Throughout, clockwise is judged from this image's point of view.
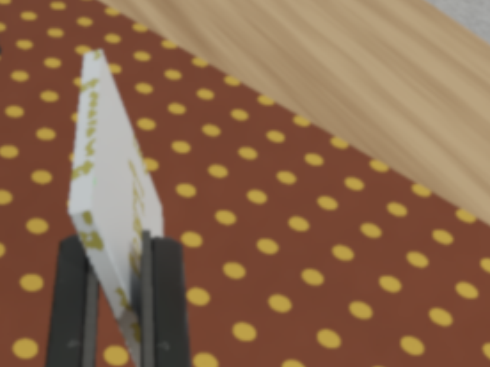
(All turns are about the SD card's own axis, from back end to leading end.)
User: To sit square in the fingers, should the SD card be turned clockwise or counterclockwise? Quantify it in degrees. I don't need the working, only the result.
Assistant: clockwise, 19.4°
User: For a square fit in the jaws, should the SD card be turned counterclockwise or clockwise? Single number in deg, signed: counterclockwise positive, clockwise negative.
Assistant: -19.4
